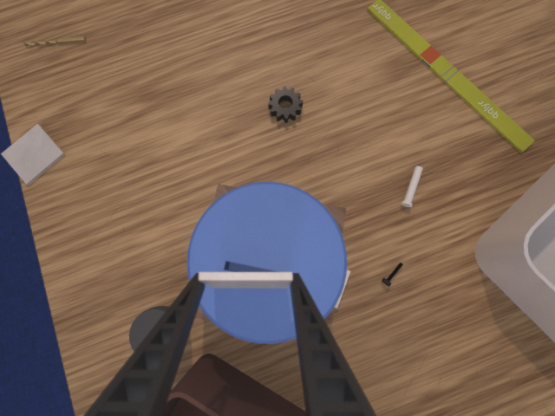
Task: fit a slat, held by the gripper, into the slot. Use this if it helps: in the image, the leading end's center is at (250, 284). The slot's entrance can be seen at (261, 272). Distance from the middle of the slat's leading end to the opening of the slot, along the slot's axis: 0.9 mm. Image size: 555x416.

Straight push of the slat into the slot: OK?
Not yet. Tilt the slat's tail end 8° toward the bottom of the picture, pivoting on its leading end. Turn it 12° clockwise, as seen from its tail end. Move the slat 0.56 cm to the right and 0.61 cm toward the top of the picture. Then guide it straight in.
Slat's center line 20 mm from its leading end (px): (248, 281)
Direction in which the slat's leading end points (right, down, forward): [0.00, 0.32, 0.95]
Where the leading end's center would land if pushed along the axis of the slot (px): (250, 284)
